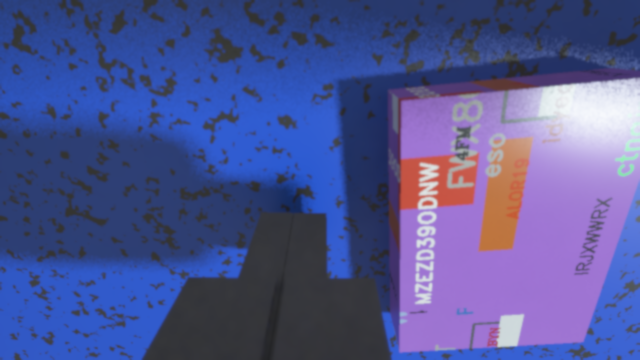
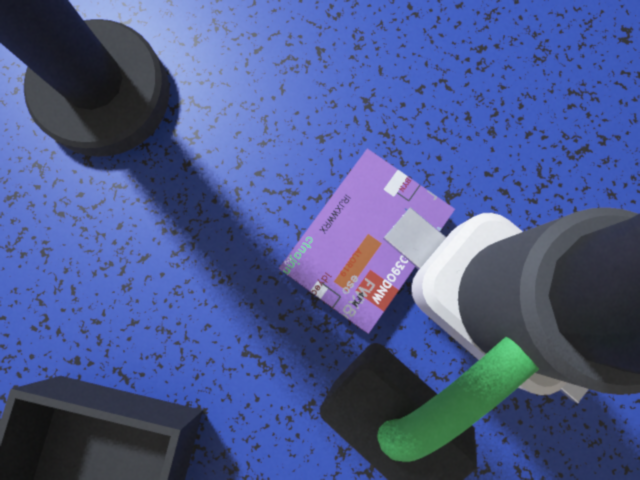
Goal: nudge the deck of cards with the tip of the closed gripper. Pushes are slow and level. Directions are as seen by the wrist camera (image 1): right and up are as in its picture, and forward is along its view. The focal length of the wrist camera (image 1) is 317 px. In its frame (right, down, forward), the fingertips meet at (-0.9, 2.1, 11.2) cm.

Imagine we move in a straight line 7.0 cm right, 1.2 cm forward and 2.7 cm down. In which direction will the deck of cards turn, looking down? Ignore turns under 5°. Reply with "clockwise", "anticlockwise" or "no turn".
anticlockwise
